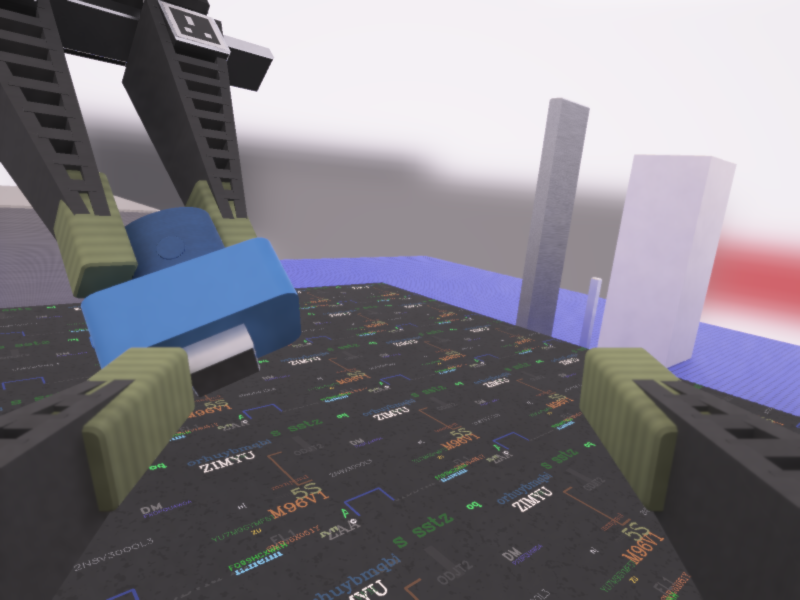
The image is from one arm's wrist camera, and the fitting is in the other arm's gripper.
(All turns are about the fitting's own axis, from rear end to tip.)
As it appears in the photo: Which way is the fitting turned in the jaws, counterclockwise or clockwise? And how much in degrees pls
Counterclockwise, 29°
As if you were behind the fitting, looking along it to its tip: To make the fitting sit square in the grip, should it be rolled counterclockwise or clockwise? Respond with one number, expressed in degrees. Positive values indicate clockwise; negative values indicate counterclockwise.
-29
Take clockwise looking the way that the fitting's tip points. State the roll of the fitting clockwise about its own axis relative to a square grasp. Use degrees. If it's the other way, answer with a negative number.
29
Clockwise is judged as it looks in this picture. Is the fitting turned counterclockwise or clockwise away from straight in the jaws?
Counterclockwise
